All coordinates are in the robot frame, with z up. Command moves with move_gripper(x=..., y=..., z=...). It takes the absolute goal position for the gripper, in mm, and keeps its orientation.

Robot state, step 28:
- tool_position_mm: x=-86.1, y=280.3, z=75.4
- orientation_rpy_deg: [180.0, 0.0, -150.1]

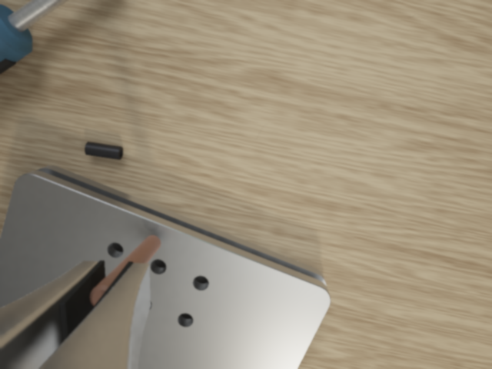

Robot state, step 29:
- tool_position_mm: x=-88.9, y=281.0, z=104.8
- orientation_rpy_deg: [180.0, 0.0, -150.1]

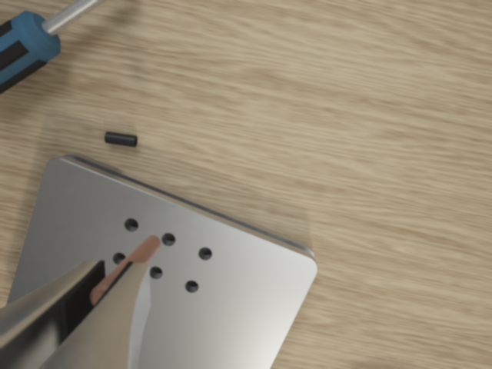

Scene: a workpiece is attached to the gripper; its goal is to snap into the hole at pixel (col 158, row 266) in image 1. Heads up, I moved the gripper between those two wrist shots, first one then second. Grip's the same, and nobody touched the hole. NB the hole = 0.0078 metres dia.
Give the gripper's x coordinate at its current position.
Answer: -88.9
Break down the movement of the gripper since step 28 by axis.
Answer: x=-2.8, y=0.7, z=29.4
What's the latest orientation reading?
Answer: [180.0, 0.0, -150.1]
